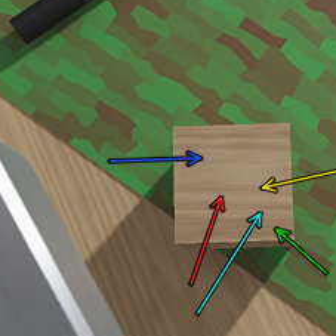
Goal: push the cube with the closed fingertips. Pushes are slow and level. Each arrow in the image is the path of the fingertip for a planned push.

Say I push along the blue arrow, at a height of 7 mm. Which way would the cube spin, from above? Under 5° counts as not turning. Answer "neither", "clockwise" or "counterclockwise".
clockwise
